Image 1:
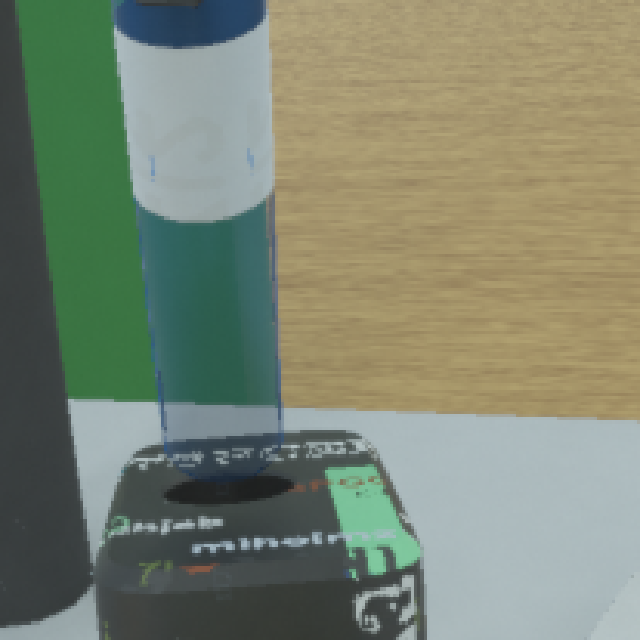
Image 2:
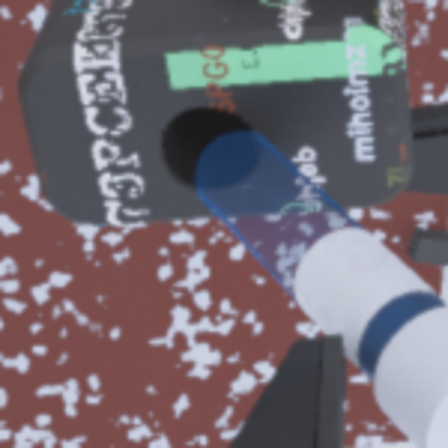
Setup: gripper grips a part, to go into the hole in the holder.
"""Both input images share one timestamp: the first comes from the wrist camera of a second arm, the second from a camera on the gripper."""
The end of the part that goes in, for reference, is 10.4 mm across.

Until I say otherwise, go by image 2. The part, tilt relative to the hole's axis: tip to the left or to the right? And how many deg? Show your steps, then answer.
Tip at (232, 168)
30 mm back along its center line: (356, 290)
If it were straight, that would be at (209, 326)
The difference has a component of 140.1 px to the right
At about 9.93 px/mm, that's 140.1 / 9.93 = 14.1 mm
Its back end leans asin(14.1 / 30) = 28° that way, so its tip points to the left
=> 28 deg left
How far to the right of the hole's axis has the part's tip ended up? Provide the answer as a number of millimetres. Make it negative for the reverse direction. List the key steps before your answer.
Tip at (232, 168), hole at (209, 150)
Gap along the axis ≈ 4.4 mm
Pushed straight in, it lands at (235, 149)
Its miss has a component of 25.4 px to the right
Scale that way ≈ 8.31 px/mm
Offset = 25.4 / 8.31 = 3.1 mm
=> 3.1
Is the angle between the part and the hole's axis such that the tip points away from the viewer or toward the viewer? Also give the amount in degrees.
9 deg away
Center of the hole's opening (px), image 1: (227, 486)
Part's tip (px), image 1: (223, 445)
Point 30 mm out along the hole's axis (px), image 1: (198, 141)
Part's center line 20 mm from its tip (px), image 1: (209, 253)
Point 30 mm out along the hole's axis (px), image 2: (182, 301)
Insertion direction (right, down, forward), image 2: [0.00, -0.53, 0.85]
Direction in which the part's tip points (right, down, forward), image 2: [-0.49, -0.41, 0.77]
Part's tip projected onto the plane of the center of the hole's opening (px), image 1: (227, 495)
